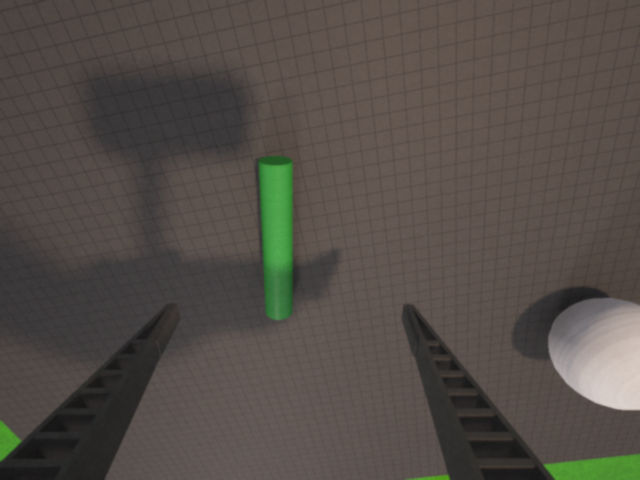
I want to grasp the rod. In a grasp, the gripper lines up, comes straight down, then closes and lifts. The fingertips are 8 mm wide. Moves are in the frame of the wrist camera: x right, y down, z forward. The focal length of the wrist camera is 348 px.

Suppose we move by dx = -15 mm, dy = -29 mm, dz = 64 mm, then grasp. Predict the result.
It's held firmly, and lifts cleanly.

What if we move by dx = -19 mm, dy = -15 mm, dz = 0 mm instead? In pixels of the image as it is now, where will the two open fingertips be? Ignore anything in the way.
(133, 274) and (356, 275)
